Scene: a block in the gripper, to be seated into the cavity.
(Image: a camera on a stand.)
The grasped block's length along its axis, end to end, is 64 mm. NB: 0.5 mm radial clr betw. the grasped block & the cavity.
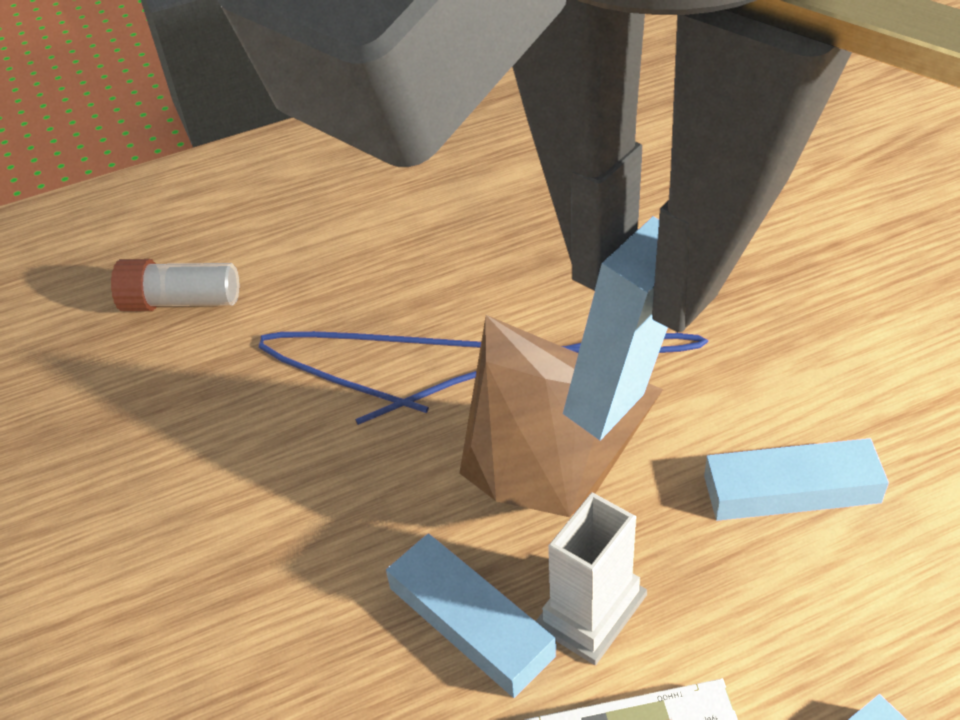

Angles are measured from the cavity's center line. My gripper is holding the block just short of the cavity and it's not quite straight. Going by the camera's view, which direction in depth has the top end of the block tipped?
Toward the camera
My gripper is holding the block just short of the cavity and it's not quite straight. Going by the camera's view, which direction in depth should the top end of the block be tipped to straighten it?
Away from the camera
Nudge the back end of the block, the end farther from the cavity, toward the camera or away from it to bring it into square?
Away from it
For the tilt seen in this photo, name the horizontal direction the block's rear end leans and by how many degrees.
Right, 9°
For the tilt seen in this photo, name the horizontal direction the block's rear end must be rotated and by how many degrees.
Left, 9°
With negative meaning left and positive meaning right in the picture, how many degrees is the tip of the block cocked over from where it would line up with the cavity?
-9°
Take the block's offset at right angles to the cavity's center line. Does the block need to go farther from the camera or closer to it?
Farther from the camera, by 1.7 mm.
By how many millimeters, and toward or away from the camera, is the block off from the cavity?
1.7 mm toward the camera.
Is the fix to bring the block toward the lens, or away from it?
Away from the lens, 1.7 mm.
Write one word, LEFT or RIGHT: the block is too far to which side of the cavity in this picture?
RIGHT
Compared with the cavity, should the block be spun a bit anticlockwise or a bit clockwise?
anticlockwise
